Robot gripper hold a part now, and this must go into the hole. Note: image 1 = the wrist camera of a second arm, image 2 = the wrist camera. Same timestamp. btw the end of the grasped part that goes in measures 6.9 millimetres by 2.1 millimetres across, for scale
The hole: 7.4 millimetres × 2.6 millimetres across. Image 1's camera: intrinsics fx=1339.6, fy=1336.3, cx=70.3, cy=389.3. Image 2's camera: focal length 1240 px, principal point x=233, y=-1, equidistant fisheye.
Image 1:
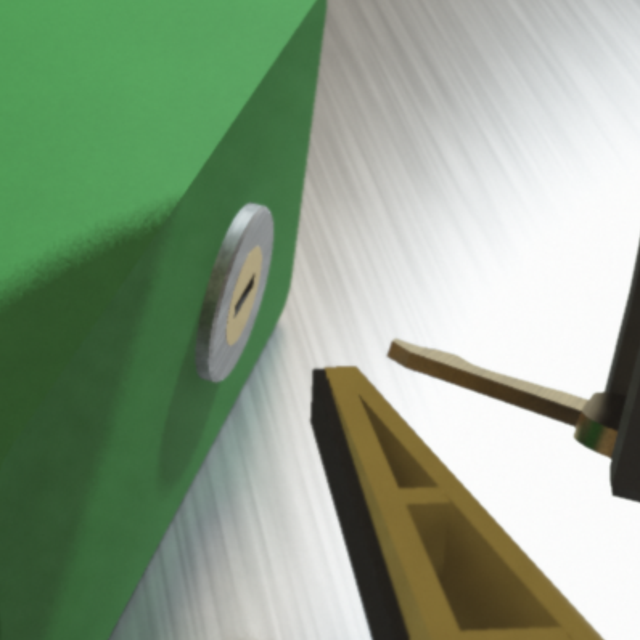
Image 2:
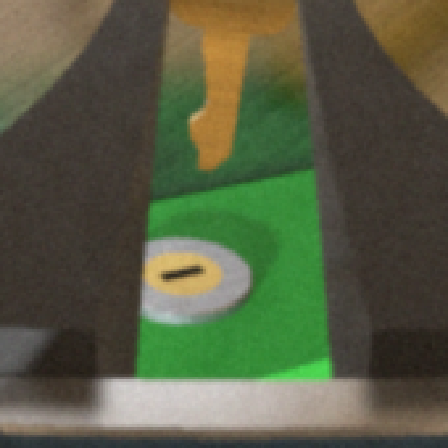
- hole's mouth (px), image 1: x=244, y=296
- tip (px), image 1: x=390, y=347
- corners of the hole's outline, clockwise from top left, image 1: x=254, y=271, x=253, y=287, x=233, y=321, x=234, y=305
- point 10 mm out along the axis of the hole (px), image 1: x=320, y=317
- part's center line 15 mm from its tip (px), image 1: x=513, y=389
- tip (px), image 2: x=205, y=166
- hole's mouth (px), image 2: x=182, y=273
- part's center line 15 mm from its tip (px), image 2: x=219, y=77
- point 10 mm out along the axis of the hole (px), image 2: x=184, y=220
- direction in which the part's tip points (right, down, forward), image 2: [-0.15, 0.94, 0.29]
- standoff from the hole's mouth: 19 mm
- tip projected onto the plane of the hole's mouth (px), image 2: x=199, y=272
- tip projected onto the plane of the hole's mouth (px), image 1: x=237, y=304
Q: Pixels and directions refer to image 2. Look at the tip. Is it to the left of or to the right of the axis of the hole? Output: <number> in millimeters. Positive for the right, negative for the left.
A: +3
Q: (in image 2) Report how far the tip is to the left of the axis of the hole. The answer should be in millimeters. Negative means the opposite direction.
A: -3
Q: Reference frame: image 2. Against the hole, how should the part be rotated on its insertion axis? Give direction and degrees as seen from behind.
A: Anticlockwise 28.4°
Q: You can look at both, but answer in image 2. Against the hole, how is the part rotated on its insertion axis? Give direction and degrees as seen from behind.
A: Clockwise 28.4°
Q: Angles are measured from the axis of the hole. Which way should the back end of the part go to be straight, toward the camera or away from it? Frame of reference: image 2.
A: Toward the camera, by 2.5°.
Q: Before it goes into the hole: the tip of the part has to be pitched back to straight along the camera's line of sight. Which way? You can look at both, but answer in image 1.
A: Toward the lens
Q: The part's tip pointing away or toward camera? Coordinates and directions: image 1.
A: away
